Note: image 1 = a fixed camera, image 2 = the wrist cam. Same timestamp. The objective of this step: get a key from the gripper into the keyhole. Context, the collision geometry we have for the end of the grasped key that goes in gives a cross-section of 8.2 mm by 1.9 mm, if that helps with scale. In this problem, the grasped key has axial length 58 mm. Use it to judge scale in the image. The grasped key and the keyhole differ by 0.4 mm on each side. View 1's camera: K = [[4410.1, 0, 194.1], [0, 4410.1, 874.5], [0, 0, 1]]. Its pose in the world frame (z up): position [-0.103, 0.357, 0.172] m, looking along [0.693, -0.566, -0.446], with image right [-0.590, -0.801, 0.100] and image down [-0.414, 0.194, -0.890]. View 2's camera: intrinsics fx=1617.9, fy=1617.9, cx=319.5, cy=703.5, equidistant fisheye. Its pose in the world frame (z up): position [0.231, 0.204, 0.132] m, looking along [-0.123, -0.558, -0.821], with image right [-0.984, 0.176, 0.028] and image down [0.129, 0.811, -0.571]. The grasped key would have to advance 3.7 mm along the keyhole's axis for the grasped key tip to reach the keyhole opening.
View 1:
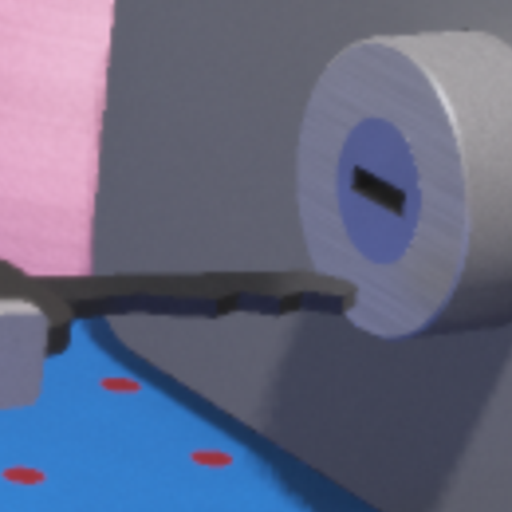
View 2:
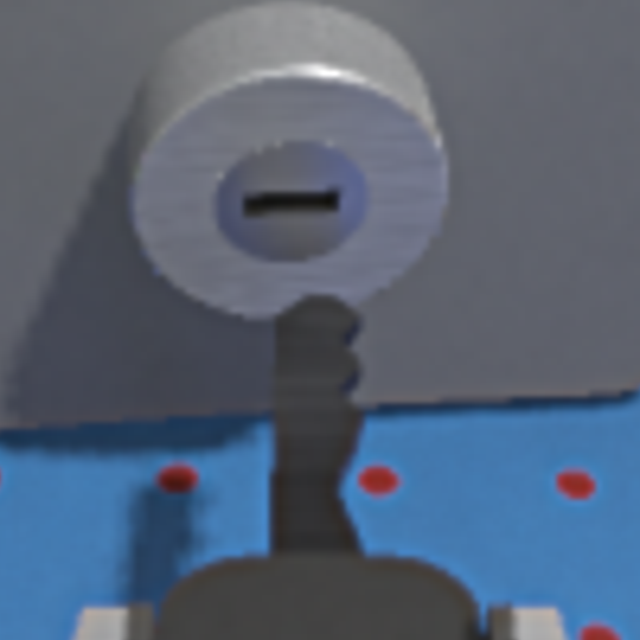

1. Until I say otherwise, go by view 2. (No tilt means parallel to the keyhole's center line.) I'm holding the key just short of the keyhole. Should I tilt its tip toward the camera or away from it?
Toward the camera.

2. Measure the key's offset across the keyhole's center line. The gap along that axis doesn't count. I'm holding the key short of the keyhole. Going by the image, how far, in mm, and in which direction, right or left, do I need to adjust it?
1.1 mm, left

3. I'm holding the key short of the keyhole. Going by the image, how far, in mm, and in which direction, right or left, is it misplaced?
1.1 mm, right

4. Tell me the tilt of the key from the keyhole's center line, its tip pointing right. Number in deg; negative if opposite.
6

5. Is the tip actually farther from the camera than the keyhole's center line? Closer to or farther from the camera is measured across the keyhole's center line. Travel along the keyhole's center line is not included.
yes
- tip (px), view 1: (350, 292)
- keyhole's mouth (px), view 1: (378, 190)
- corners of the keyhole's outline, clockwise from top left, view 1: (354, 163), (406, 192), (403, 218), (351, 189)
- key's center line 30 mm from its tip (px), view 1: (72, 299)
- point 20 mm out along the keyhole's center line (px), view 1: (206, 209)
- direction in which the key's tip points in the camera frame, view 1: [0.89, -0.08, 0.45]
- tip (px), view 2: (319, 302)
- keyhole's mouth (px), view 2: (291, 203)
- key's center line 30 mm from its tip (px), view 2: (319, 536)
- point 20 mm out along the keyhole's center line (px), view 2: (315, 349)
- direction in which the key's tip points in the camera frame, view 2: [0.00, -0.80, 0.60]
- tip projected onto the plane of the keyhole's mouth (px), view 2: (315, 277)
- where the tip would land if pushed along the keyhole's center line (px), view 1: (381, 288)
